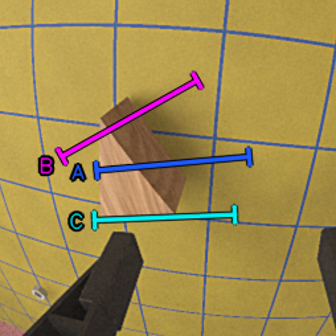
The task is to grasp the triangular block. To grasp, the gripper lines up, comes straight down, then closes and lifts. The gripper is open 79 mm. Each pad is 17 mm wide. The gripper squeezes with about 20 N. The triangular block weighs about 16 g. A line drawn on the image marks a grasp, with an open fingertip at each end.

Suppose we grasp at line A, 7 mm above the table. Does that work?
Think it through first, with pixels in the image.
Open fingertips: [96, 170] and [249, 156]
Way in: clear.
The fingers overlap it by 23 mm from their tips.
Width at the pads: 34 mm
Once gripped, the pads press on it head-on.
Weight: about 16 g
Center of mass: [135, 170], 3 mm horizontally from the middle of where it's gripped
The pads can hold that.
Answer: Yes.
